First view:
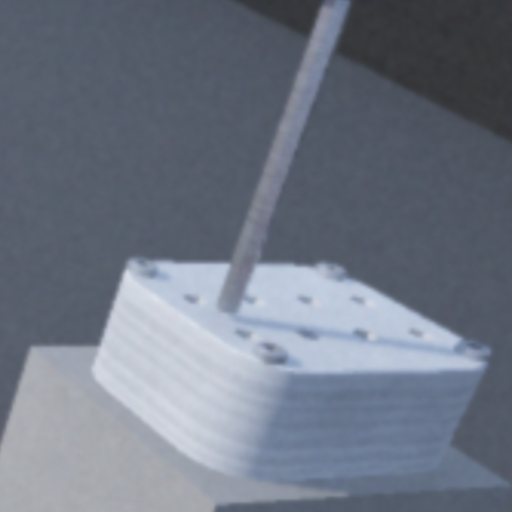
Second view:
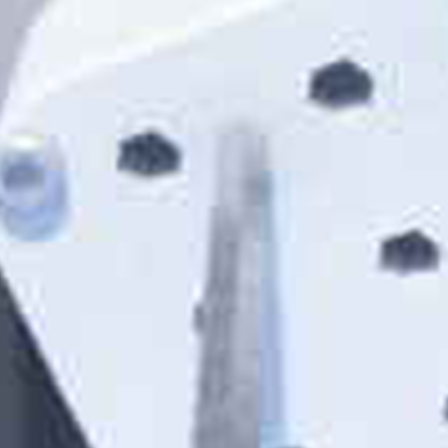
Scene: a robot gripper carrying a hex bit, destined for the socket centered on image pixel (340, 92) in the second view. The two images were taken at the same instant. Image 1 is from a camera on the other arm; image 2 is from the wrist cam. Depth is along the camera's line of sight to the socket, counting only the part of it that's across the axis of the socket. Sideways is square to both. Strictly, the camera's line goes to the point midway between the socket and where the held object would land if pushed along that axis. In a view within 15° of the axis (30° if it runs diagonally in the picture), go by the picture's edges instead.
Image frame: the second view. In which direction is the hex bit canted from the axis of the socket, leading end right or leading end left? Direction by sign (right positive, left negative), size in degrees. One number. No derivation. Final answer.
-1.1
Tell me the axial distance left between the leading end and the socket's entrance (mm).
1.4 mm
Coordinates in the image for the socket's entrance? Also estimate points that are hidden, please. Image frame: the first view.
[194, 299]
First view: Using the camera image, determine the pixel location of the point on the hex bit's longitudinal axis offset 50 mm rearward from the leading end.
[325, 37]
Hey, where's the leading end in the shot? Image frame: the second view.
[242, 143]
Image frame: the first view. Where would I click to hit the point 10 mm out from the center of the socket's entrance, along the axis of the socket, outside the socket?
[212, 250]
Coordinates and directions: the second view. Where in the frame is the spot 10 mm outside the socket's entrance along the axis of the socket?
[339, 148]
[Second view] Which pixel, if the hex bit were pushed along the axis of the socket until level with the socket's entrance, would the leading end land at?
[243, 135]
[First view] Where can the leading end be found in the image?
[226, 310]
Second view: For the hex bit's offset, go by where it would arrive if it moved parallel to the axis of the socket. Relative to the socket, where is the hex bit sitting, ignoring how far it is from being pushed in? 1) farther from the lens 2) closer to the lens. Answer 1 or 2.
1
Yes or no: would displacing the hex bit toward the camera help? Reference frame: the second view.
Yes
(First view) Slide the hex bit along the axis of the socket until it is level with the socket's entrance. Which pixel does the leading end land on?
[224, 317]
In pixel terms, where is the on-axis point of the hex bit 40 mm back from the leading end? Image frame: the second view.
[226, 417]
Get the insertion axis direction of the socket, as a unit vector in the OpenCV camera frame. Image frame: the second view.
[0.05, -0.53, 0.85]
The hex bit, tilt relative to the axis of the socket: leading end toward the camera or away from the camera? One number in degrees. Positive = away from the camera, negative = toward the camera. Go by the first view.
-0.8
